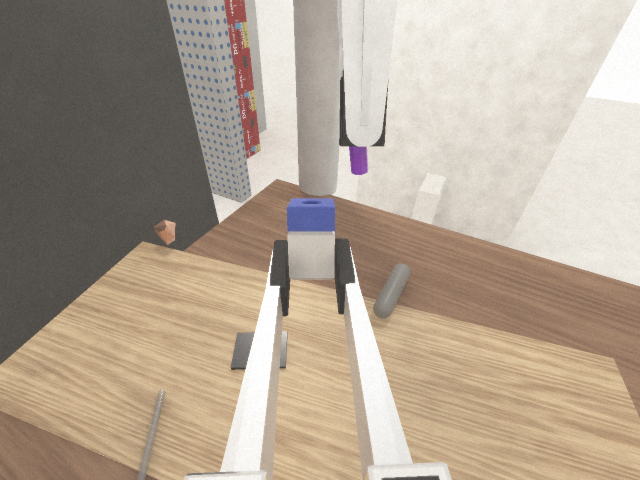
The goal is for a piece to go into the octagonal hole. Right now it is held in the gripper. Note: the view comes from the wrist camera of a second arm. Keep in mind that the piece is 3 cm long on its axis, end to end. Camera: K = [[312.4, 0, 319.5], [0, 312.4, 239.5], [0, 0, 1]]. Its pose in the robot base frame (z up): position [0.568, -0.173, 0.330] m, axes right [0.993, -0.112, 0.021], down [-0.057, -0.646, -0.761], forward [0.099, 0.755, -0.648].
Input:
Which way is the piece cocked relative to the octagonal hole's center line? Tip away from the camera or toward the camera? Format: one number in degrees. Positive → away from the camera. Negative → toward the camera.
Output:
20
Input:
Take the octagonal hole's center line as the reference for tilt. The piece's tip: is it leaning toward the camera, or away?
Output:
away
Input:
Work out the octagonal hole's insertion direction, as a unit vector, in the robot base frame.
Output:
[-0.03, -0.39, -0.92]
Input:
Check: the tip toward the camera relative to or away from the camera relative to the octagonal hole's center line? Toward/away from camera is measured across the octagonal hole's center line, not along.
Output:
away
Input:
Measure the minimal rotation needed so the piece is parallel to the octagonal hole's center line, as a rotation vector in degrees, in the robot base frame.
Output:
[-18, 10, -4]
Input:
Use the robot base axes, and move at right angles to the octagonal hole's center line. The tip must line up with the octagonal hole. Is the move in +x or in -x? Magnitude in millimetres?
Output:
-x, 24.5 mm
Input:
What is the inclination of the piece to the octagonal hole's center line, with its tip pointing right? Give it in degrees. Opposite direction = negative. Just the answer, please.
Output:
7
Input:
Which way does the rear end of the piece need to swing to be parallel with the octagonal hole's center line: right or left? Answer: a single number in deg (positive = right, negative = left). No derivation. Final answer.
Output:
7
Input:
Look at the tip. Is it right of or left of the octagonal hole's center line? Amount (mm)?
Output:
right, 21.9 mm
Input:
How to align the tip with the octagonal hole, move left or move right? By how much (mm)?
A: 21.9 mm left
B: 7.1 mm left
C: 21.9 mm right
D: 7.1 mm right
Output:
A
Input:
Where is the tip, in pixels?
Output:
(359, 171)
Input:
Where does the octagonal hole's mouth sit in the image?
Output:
(311, 202)
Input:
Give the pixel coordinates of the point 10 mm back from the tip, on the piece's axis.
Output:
(358, 151)
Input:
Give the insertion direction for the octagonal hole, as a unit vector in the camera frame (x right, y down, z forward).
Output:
[0.00, 0.96, 0.30]
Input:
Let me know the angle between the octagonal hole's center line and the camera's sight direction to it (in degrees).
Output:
80°
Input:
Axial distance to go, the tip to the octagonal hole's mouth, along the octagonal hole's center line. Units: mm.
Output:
12.0 mm
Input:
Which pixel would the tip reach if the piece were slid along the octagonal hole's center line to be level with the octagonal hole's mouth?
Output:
(358, 196)
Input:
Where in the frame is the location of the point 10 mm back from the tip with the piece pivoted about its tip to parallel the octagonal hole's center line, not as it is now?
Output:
(360, 149)
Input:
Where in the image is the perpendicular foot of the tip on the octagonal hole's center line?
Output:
(311, 174)
